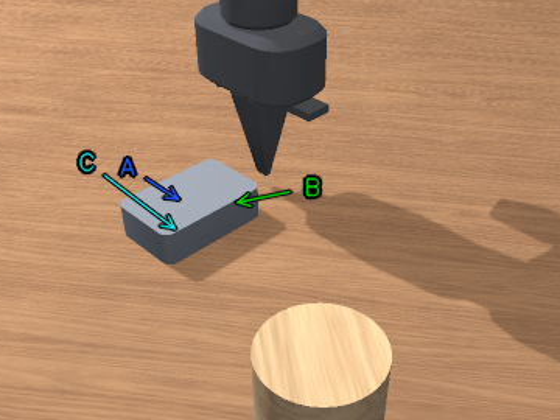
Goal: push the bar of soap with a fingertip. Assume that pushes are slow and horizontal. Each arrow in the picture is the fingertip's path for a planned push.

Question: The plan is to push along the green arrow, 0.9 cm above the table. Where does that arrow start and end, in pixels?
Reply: From [290, 191] to [237, 202]

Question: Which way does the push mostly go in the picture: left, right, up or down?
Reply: left

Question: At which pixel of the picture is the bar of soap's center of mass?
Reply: [191, 208]

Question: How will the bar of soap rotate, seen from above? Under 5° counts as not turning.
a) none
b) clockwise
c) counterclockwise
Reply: a
